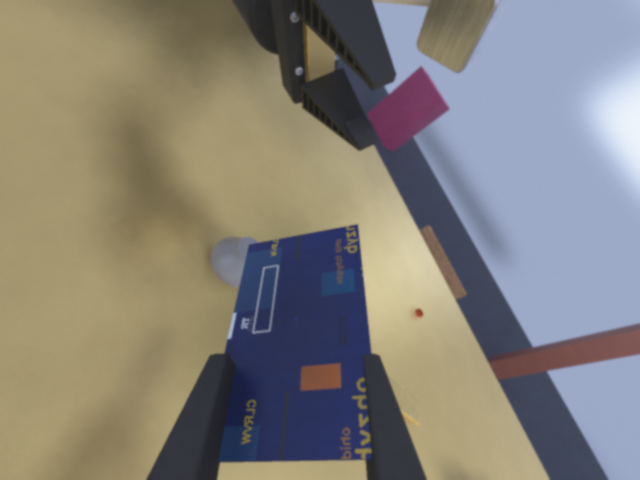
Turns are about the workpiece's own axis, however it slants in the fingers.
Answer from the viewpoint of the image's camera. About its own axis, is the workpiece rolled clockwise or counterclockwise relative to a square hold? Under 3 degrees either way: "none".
Counterclockwise
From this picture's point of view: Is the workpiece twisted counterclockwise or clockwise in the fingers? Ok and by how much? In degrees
Counterclockwise, 16 degrees
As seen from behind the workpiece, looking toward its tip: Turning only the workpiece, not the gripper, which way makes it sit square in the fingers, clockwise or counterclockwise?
Clockwise
